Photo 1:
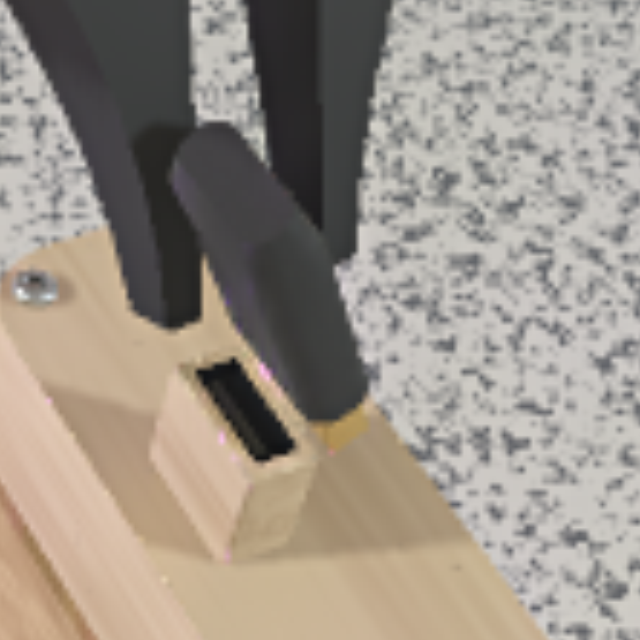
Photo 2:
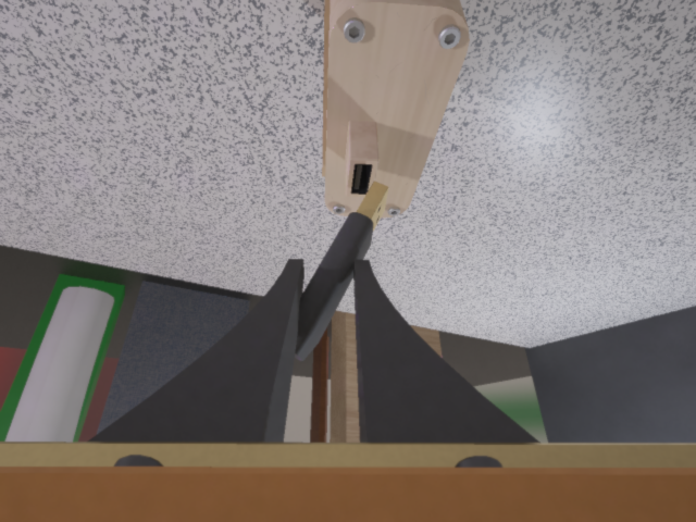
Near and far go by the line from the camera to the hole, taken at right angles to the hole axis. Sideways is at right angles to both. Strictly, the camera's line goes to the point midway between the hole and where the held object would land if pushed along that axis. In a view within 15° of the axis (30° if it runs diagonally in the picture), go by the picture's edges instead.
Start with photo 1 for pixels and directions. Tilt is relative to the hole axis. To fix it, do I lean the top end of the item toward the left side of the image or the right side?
Right side

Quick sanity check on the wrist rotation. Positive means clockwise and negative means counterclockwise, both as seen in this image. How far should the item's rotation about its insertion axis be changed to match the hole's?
3°

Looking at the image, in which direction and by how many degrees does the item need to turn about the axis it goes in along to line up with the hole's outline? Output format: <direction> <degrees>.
clockwise 3

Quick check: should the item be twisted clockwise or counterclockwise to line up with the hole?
clockwise

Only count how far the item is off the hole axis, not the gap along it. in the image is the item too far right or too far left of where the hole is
too far right

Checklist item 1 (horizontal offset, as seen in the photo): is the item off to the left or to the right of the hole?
Right

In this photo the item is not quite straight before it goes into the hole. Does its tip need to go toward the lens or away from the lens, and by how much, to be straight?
Toward the lens, 24°

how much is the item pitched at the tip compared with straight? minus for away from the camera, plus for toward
-24°
